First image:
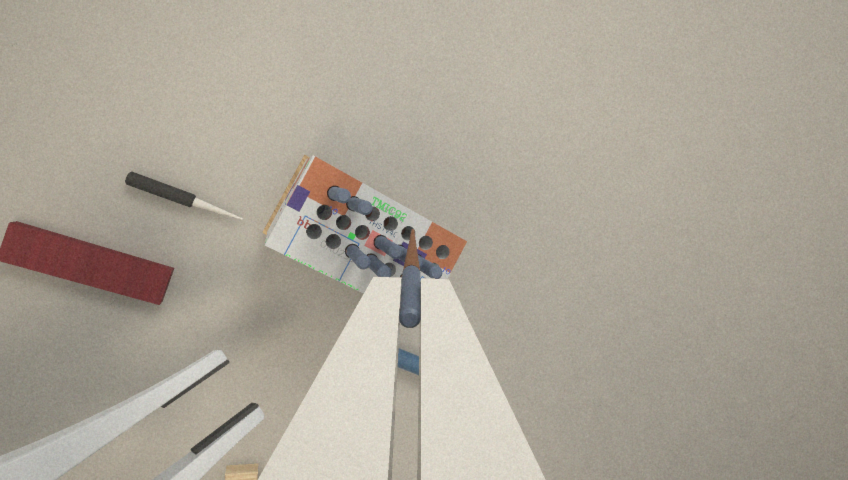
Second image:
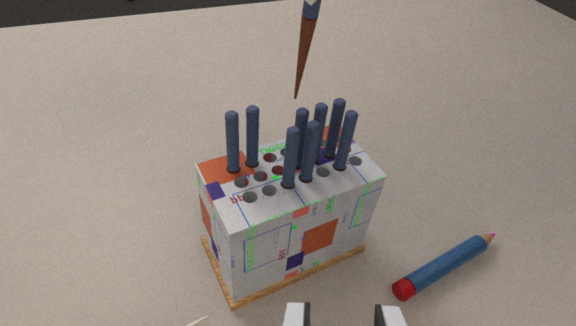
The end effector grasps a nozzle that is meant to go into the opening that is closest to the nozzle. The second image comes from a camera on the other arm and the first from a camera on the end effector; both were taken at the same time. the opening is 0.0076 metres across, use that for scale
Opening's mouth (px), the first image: [390, 223]
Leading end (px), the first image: [412, 230]
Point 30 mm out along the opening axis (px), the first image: [404, 229]
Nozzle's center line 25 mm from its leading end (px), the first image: [412, 248]
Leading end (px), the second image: [295, 98]
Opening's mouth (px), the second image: [287, 152]
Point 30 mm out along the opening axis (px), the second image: [291, 109]
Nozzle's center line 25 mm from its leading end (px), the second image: [301, 64]
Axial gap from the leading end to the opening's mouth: 35 mm
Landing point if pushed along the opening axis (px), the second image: [289, 149]
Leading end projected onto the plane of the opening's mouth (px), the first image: [395, 223]
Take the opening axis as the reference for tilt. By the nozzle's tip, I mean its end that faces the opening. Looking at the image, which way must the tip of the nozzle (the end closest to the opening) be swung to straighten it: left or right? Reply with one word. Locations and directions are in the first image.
left
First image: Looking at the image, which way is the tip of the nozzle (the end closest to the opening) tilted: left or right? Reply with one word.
right
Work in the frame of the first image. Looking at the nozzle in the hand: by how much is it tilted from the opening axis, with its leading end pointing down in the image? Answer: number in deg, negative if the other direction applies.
-11
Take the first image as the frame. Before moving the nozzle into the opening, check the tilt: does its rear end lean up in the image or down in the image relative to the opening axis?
Down
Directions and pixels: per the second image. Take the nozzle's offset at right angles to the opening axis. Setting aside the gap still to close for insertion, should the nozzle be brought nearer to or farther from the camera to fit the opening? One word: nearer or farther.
nearer
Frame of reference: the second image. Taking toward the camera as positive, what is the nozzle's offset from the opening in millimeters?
-2 mm
